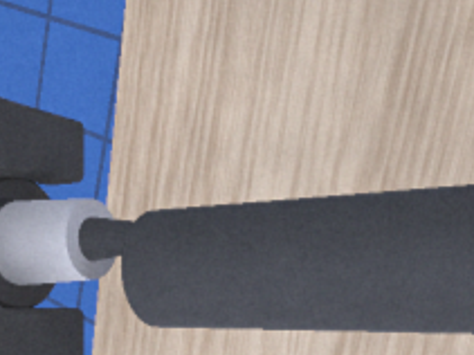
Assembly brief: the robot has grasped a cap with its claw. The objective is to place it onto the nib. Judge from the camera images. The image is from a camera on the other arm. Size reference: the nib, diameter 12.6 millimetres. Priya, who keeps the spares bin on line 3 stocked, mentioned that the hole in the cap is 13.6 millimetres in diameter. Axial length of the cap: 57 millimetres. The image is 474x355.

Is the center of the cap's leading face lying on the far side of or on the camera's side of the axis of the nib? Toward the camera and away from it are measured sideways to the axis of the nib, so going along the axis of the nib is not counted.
Far side
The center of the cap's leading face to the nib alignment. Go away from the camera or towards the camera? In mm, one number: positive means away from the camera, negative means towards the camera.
-1.7
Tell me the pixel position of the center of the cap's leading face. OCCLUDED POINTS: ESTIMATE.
[156, 268]
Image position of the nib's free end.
[146, 236]
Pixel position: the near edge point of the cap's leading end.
[119, 271]
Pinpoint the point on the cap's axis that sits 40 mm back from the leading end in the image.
[453, 260]
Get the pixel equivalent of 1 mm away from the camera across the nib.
4.4
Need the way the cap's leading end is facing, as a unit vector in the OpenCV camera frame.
[-0.82, 0.00, 0.58]
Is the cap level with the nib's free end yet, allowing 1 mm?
Yes
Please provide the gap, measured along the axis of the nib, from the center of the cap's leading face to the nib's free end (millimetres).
0.3 mm
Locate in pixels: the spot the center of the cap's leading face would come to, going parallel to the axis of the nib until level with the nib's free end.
[154, 268]
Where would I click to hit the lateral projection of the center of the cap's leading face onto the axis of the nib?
[147, 236]
